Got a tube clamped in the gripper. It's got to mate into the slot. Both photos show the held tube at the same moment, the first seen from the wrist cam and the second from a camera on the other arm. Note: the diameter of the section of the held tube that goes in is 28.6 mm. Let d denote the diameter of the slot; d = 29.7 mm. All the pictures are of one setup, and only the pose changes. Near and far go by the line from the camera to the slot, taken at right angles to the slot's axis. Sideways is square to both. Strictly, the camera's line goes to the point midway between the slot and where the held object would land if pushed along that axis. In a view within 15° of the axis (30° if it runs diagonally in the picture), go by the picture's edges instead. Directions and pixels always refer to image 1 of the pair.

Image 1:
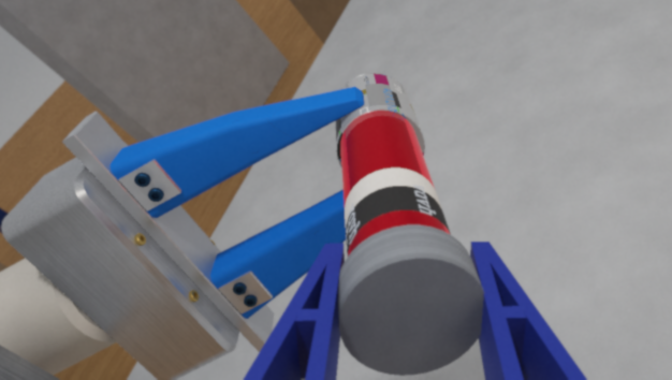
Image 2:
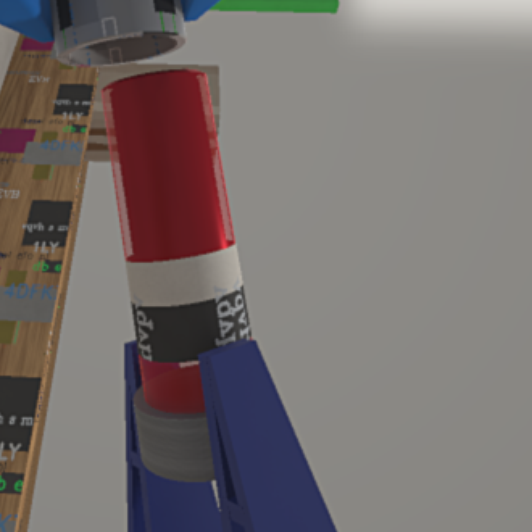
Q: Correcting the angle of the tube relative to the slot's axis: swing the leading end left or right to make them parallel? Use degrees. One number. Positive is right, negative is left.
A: 0.0
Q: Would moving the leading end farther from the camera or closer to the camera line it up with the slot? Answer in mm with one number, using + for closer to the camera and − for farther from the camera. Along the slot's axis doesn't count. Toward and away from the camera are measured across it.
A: -7.1
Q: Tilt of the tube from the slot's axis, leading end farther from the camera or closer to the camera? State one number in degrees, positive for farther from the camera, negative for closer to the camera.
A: 0.0
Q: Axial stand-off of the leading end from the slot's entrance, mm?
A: 8.6 mm

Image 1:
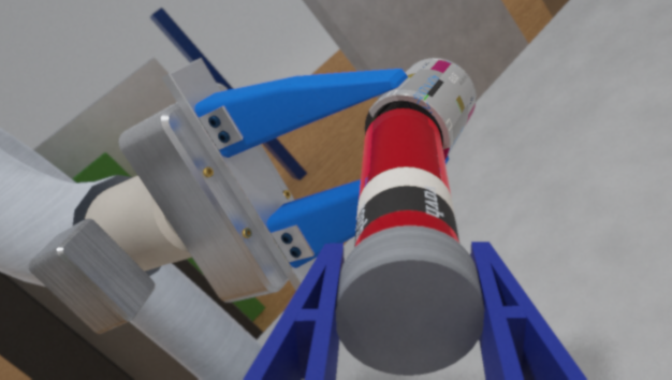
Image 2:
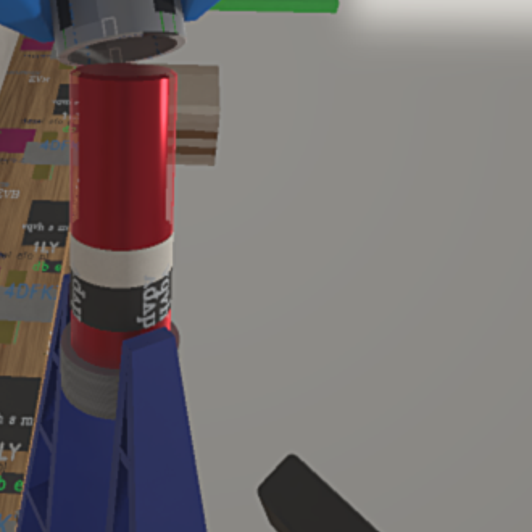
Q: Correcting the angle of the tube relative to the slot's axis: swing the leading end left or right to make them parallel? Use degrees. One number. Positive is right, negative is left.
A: 16.8
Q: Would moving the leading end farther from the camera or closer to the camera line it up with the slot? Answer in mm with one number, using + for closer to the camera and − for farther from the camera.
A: 0.1
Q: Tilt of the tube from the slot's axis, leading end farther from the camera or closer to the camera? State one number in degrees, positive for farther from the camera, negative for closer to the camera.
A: 12.5
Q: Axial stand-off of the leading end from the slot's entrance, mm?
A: 4.7 mm

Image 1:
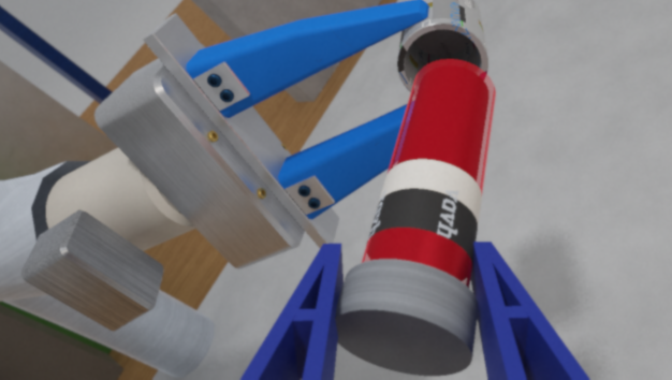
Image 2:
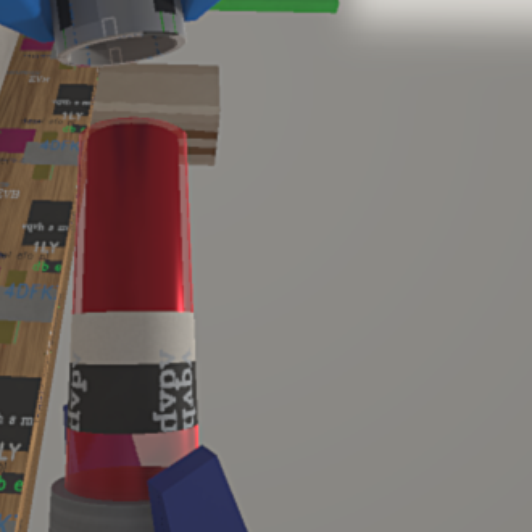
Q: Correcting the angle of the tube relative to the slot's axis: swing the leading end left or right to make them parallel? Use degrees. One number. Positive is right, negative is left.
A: -9.7
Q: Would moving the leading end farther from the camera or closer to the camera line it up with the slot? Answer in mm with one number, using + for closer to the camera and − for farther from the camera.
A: -1.4
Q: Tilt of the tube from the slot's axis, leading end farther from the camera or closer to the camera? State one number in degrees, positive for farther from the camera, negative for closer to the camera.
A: -14.0
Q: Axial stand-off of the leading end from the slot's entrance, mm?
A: 21.9 mm

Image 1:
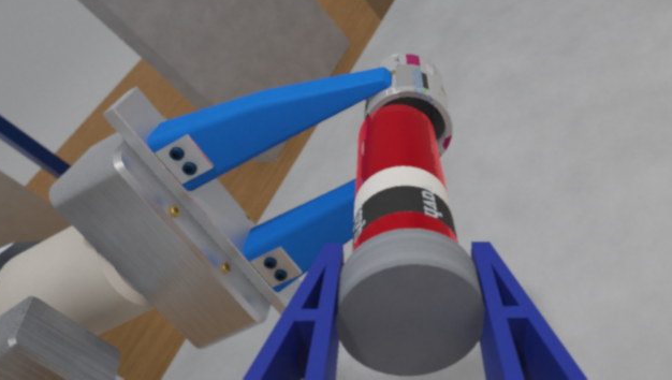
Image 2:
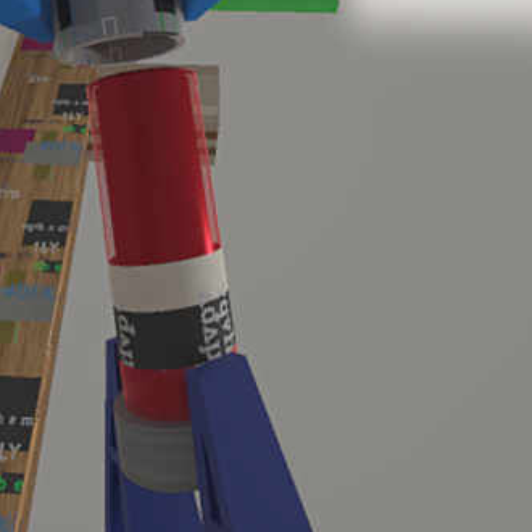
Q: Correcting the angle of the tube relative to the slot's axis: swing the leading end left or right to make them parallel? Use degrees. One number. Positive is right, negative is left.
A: 1.6
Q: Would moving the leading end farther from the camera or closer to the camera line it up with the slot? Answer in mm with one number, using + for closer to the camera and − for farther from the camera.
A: -1.7
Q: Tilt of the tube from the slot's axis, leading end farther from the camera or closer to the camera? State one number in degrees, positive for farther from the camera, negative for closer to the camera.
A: -0.2
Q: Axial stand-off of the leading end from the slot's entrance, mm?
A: 8.1 mm
